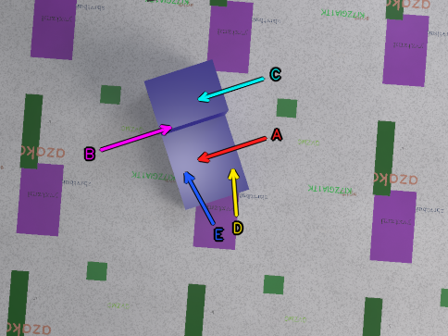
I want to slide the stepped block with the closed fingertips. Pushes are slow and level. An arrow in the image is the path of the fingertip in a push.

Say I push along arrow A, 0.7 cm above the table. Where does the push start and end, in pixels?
From (265, 138) to (199, 159)

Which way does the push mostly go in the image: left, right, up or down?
left

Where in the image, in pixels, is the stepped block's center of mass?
(192, 122)

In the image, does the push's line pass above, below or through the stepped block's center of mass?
Below it

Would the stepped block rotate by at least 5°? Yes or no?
Yes
